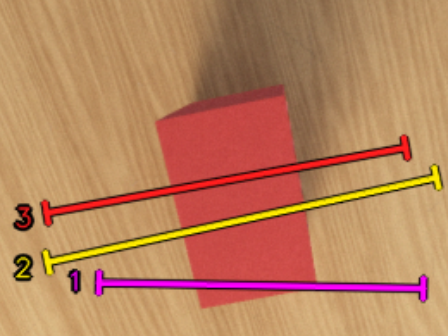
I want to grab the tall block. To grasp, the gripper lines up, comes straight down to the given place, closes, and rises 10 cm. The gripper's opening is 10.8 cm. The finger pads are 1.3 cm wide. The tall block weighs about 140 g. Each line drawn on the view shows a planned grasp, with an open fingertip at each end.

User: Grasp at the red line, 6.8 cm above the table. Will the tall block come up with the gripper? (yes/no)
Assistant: yes
